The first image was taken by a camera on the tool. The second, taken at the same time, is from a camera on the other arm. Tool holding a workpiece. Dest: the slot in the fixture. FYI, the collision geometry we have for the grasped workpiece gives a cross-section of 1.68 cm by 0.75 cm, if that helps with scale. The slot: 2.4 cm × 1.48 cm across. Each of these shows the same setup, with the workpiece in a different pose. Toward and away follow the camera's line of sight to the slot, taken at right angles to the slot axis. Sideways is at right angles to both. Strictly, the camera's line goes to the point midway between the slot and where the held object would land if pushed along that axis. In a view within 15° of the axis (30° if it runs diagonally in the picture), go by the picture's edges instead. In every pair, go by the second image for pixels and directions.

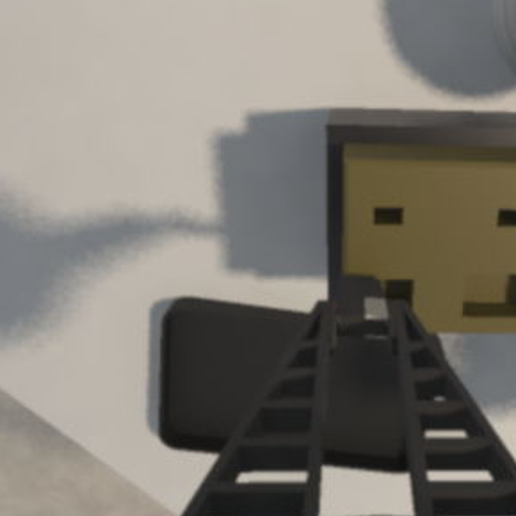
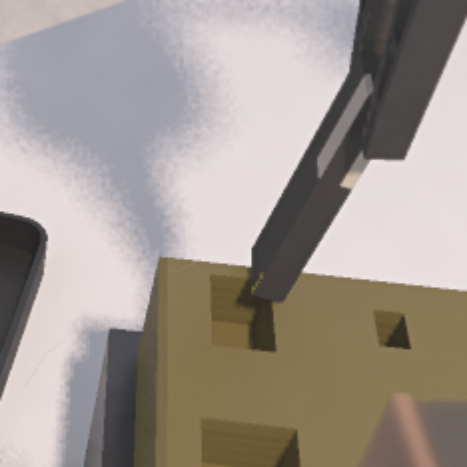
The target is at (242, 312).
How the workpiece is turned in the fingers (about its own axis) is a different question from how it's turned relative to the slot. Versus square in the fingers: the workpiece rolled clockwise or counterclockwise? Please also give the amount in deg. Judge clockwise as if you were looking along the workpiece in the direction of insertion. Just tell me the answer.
2° clockwise
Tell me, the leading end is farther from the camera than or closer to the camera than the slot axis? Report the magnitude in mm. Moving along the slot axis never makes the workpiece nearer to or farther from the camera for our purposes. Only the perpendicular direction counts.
12.4 mm farther
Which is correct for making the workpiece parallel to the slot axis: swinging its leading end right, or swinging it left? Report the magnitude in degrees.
9° right
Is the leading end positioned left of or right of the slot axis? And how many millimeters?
2.7 mm right
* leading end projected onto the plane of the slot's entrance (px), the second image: (263, 282)

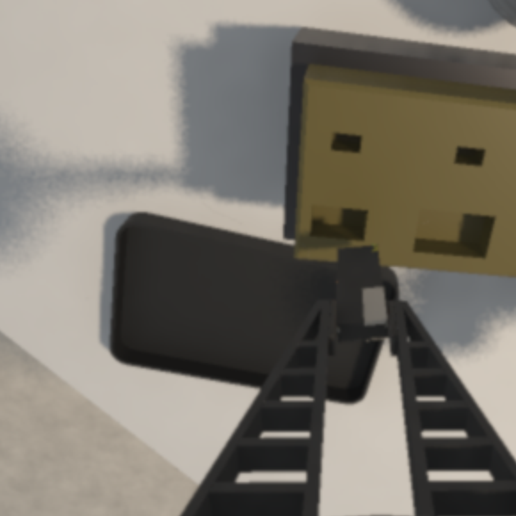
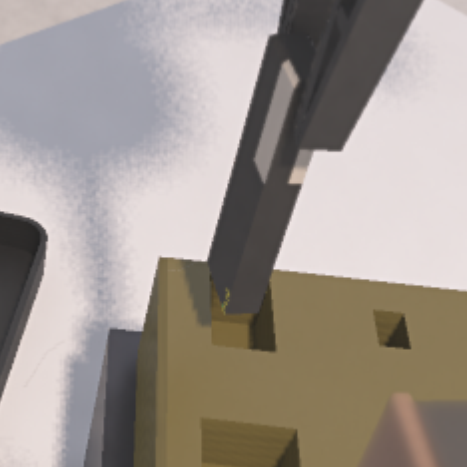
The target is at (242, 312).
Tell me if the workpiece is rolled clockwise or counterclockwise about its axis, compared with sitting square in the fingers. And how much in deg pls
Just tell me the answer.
7° counterclockwise
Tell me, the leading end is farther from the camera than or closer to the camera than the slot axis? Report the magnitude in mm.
10.2 mm closer
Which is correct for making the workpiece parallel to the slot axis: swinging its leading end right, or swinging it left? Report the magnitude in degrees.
0°
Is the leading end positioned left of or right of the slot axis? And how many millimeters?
3.9 mm left
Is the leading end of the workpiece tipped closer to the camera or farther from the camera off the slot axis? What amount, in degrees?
0°
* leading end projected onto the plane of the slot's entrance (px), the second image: (216, 336)

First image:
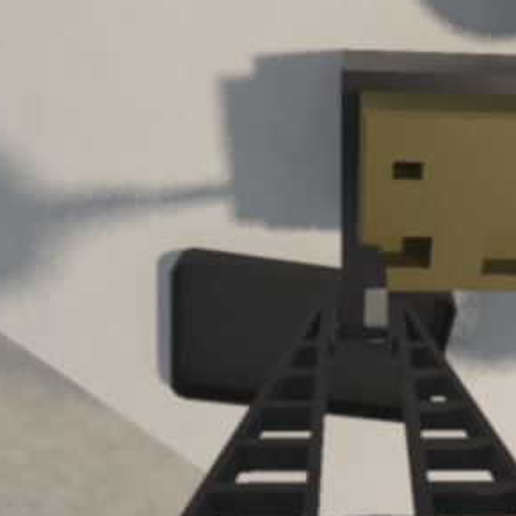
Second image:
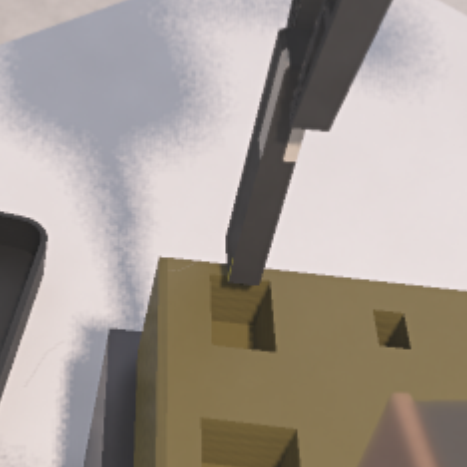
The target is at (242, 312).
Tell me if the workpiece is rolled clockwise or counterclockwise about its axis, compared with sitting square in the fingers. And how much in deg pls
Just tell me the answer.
0°
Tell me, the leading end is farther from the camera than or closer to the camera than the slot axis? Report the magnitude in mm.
15.3 mm farther
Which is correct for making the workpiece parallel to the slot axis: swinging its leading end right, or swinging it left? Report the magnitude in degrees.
1° left
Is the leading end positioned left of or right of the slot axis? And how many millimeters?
3.6 mm left
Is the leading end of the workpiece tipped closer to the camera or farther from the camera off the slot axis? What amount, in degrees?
2° closer
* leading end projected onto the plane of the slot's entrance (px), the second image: (240, 267)

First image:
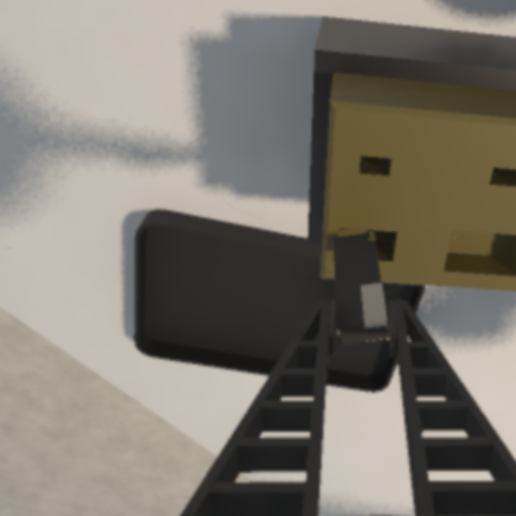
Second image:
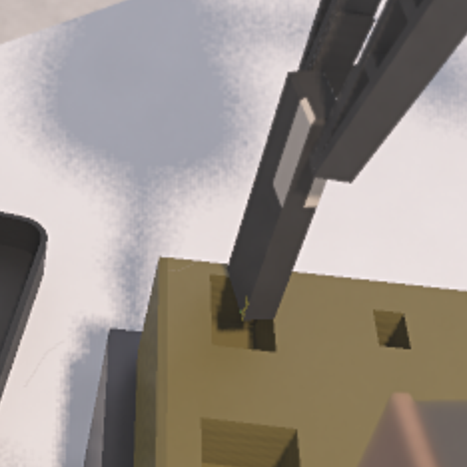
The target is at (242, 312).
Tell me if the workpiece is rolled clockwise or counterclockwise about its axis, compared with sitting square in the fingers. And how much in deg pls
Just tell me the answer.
8° counterclockwise
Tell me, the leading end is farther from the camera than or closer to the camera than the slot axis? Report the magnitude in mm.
5.4 mm farther
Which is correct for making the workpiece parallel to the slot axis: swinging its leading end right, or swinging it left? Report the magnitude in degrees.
1° right
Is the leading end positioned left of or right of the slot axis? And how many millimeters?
0.4 mm right
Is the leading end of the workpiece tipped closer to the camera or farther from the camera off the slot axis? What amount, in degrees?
3° farther
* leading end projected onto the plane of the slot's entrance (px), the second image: (248, 297)
